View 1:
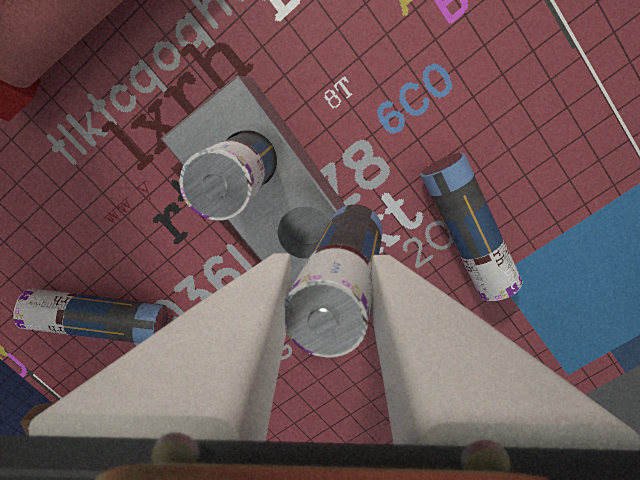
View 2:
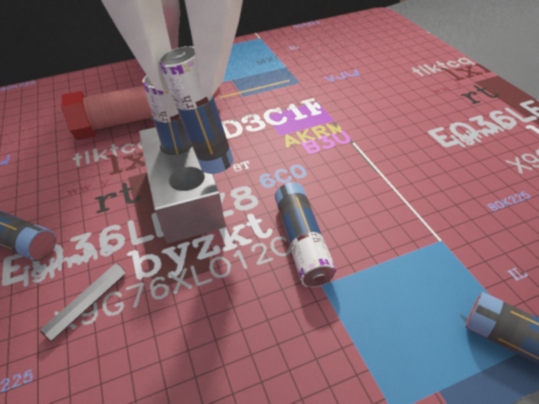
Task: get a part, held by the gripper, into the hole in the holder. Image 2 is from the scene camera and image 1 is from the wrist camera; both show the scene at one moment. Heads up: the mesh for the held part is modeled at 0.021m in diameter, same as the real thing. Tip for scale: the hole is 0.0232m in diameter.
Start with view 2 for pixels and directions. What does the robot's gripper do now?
Swing the part's back end 8° to the right and 4° nearer to the camera, pivoting on its tip. Shift the part 20 mm to the left and 6 mm further from the camera. Then push it straight in.
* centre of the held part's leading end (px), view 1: (355, 230)
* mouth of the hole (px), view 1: (304, 233)
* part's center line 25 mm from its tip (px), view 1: (347, 253)
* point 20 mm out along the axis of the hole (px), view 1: (301, 249)
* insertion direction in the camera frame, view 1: [0.03, -0.32, 0.95]
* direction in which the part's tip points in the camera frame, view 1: [0.19, -0.33, 0.93]
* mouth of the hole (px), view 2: (186, 178)
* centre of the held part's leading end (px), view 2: (217, 163)
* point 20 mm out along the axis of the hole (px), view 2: (180, 154)
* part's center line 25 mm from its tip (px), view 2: (205, 129)
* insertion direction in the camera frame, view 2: [0.04, 0.70, 0.72]
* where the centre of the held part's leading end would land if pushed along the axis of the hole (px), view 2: (219, 178)
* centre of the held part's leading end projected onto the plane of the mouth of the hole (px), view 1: (354, 221)
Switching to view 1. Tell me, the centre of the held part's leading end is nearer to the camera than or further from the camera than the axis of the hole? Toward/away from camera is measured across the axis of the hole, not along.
nearer
